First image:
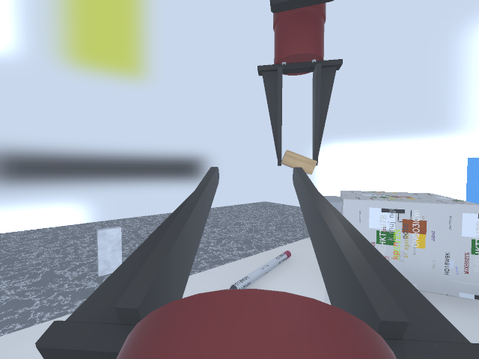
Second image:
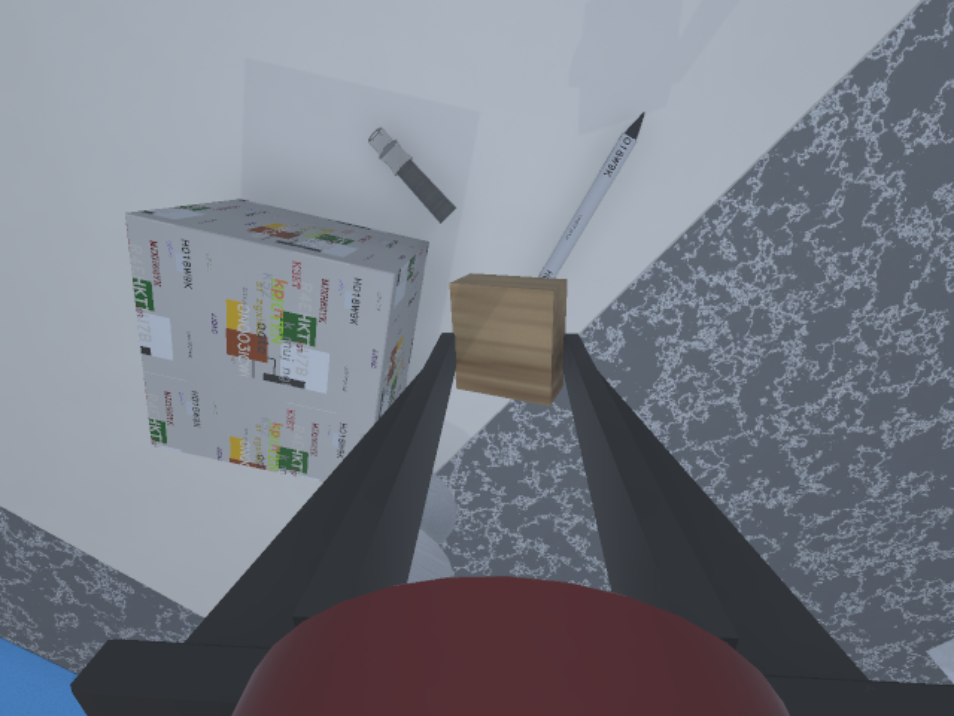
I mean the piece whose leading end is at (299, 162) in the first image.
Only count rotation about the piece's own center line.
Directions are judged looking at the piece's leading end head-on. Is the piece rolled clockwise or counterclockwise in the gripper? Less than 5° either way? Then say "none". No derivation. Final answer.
Clockwise
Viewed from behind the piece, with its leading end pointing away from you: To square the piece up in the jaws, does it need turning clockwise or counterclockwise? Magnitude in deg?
22° clockwise
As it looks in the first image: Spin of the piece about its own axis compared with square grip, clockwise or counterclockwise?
Clockwise
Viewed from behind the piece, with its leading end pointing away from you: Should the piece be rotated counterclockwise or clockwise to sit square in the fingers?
Clockwise
